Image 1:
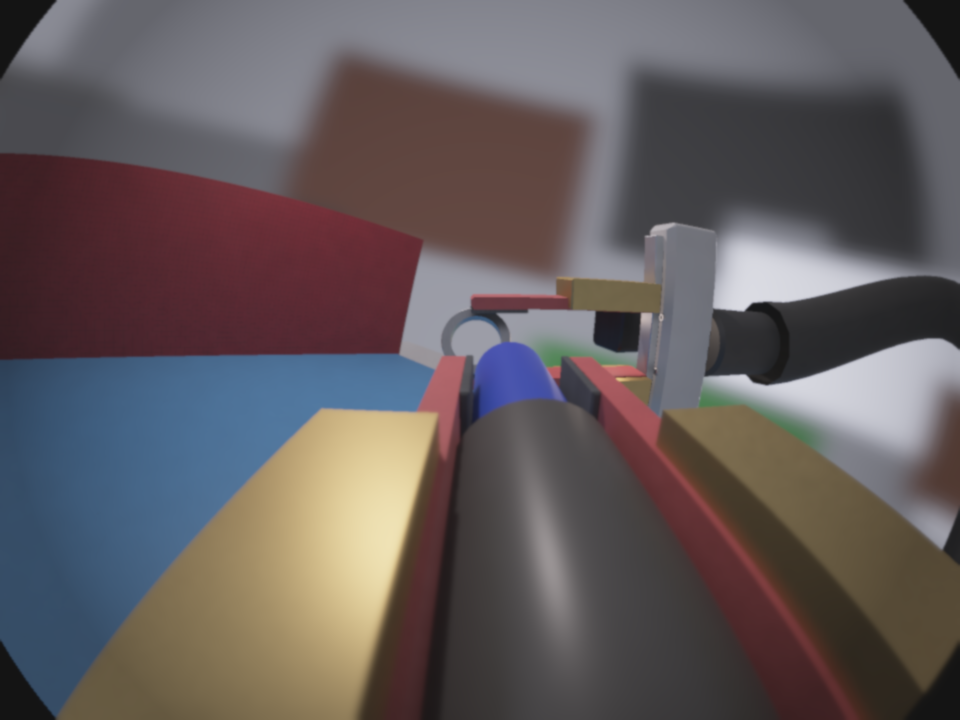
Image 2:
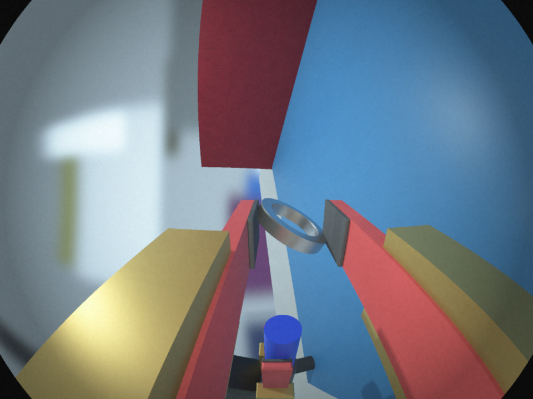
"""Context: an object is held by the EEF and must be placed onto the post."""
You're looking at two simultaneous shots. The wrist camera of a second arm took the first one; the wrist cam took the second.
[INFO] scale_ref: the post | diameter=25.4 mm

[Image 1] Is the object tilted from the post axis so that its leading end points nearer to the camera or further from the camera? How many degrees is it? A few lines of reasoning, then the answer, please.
Leading end at [476, 339]
10 mm back along its center line: [476, 344]
If it were straight, that would be at [476, 336]
The difference has a component of 8.1 px further from the camera
At about 1.68 px/mm, that's 8.1 / 1.68 = 4.8 mm
Its back end leans asin(4.8 / 10) = 29° that way, so its leading end points nearer to the camera
Answer: Nearer, 29°

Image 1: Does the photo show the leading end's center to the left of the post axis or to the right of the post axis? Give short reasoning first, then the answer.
Leading end at [476, 339], post at [510, 376]
Gap along the axis ≈ 69.0 mm
Pushed straight on, it lands at [472, 378]
Its miss has a component of 37.9 px to the left
Scale that way ≈ 2.77 px/mm
Offset = 37.9 / 2.77 = 13.7 mm
Answer: Left

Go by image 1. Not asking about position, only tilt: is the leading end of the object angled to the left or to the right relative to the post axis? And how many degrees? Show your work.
Leading end at [476, 339]
10 mm back along its center line: [476, 344]
If it were straight, that would be at [476, 336]
The difference has a component of 0.8 px to the left
At about 1.72 px/mm, that's 0.8 / 1.72 = 0.5 mm
Its back end leans asin(0.5 / 10) = 3° that way, so its leading end points to the right
Answer: Right, 3°

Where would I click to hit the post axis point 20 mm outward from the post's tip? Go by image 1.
[506, 361]

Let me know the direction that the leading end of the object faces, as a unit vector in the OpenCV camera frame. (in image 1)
[0.00, -0.24, -0.97]

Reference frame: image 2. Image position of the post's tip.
[283, 328]

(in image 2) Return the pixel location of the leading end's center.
[288, 229]

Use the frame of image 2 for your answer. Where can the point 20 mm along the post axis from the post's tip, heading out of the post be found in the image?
[284, 311]

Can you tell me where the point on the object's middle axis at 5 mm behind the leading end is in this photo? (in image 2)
[293, 221]

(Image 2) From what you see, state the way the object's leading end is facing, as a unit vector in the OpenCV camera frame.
[-0.48, 0.83, 0.28]

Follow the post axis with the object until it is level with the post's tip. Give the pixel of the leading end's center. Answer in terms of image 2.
[283, 313]

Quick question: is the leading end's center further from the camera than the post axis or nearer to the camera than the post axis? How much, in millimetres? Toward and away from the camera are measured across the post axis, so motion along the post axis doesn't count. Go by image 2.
Further, 13.7 mm
